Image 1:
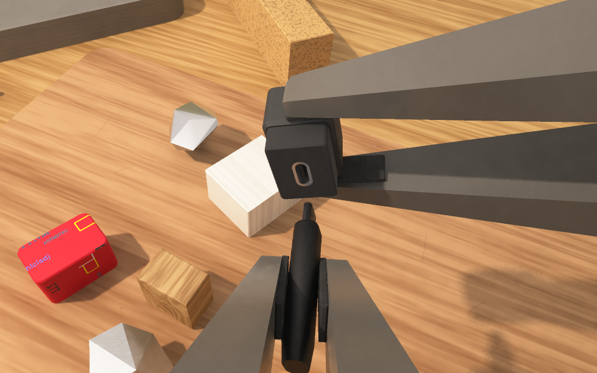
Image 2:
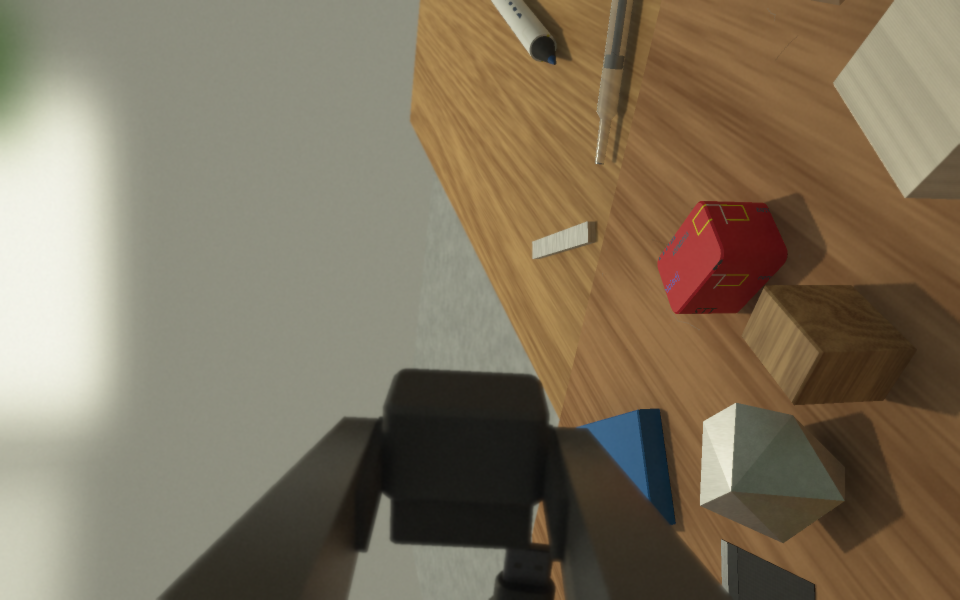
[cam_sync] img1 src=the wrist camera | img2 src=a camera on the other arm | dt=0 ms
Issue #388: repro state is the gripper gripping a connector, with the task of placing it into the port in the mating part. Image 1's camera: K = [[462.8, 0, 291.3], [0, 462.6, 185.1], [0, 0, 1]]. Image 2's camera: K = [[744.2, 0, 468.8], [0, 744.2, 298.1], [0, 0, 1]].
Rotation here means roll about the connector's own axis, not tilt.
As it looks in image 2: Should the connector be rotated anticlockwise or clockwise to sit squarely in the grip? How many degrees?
anticlockwise, 14°

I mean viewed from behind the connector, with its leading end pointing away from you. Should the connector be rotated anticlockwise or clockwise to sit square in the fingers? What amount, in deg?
clockwise, 14°

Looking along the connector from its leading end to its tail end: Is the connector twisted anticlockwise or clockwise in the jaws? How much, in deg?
clockwise, 14°

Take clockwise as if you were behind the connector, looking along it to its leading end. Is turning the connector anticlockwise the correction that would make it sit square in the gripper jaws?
no
